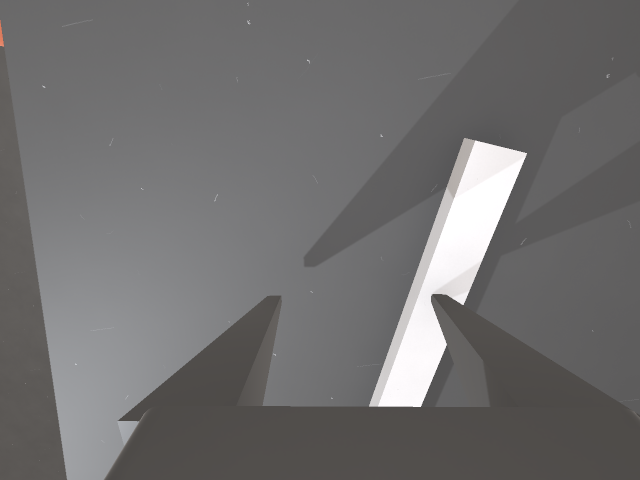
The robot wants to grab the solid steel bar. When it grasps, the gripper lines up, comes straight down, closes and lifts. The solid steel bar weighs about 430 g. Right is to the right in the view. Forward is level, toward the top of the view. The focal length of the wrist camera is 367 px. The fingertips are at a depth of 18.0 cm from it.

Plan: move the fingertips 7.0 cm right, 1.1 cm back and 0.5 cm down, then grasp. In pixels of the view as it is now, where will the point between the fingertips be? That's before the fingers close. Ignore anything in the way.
[492, 314]

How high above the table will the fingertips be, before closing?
0.9 cm

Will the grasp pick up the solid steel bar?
No
